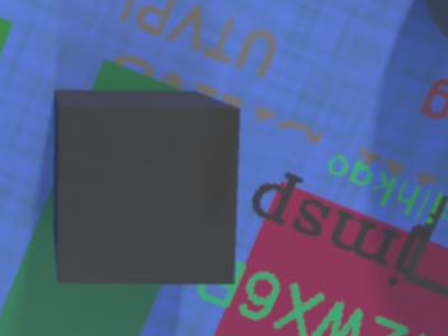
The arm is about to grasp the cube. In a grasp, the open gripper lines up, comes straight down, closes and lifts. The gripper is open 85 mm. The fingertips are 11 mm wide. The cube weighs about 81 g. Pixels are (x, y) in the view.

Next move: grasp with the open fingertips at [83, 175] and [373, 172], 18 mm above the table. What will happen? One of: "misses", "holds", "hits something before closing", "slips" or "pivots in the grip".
hits something before closing
